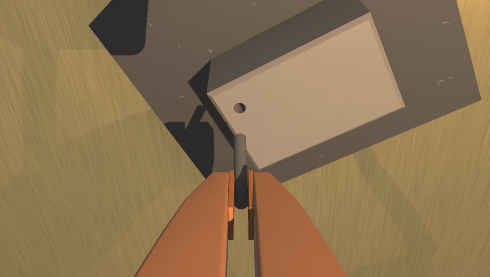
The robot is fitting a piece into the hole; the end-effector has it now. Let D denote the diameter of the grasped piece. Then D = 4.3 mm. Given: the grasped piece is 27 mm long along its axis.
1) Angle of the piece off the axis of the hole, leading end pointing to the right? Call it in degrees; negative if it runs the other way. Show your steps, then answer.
Leading end at (239, 136)
20 mm back along its center line: (240, 185)
If it were straight, that would be at (240, 172)
The difference has a component of 0.7 px to the right
At about 3.24 px/mm, that's 0.7 / 3.24 = 0.2 mm
Its tail end leans asin(0.2 / 20) = 1° that way, so its leading end points to the left
=> -1
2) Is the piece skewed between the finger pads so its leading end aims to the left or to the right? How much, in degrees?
Left, 1°
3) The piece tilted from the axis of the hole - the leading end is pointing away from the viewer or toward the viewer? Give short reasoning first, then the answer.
If it were straight, the piece would be seen about 33° from end-on
It's seen about 51° from end-on
Its tail end leans 51 - 33 = 18° away from the viewer, so its leading end points toward the viewer
=> Toward
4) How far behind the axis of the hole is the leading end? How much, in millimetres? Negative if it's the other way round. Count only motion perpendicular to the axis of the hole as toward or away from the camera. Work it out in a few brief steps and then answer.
Leading end at (239, 136), hole at (239, 108)
Gap along the axis ≈ 18.6 mm
Pushed straight in, it lands at (239, 109)
Its miss has a component of 1.2 px away from the viewer
Scale that way ≈ 2.29 px/mm
Offset = 1.2 / 2.29 = 0.5 mm
=> 0.5
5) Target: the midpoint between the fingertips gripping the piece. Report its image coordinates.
(241, 185)
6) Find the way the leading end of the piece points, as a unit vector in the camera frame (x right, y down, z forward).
[-0.03, -0.78, 0.62]
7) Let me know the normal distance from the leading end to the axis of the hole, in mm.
0.5 mm
